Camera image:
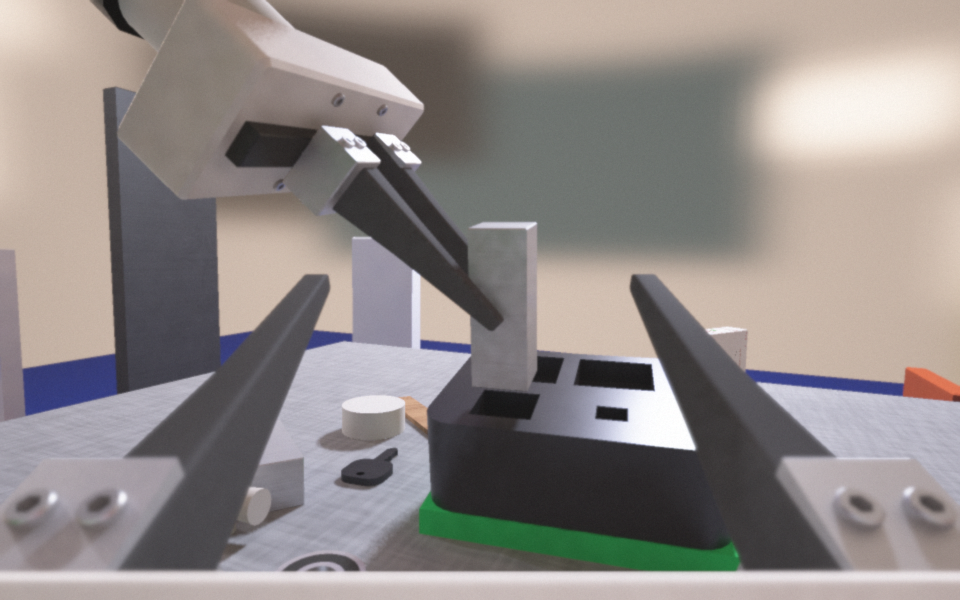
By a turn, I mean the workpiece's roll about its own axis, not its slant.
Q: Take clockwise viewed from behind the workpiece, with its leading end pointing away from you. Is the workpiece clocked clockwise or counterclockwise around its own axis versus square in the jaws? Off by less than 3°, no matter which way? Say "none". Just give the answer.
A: none

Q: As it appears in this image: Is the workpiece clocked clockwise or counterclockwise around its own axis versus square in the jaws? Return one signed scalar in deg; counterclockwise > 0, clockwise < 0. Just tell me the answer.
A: 0

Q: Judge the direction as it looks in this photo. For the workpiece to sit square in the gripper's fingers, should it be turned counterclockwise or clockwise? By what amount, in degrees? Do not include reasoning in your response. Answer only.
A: 0°
